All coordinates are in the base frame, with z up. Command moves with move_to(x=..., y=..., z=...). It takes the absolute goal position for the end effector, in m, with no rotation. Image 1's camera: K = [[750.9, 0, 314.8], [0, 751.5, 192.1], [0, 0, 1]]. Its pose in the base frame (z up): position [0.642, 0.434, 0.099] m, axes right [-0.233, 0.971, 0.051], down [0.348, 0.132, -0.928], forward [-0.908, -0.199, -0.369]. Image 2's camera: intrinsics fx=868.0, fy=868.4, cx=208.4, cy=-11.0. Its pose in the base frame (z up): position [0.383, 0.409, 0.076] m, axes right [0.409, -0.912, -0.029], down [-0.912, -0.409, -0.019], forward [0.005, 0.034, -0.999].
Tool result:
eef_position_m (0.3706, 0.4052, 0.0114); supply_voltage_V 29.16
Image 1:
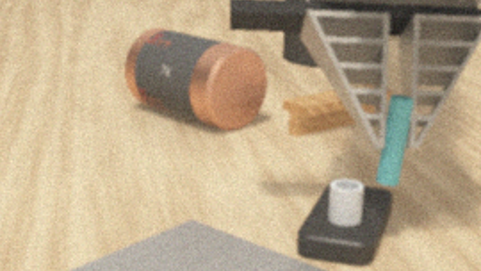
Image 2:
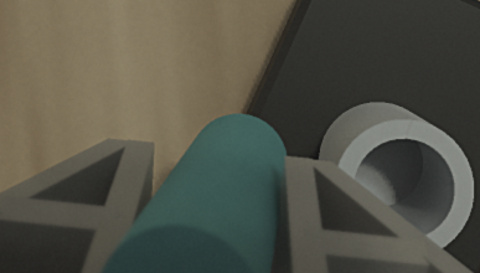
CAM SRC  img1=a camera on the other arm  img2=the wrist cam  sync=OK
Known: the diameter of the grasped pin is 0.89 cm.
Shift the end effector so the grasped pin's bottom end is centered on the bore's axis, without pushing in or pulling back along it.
move_to(x=0.3743, y=0.3902, z=0.0114)
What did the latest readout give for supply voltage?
29.16 V
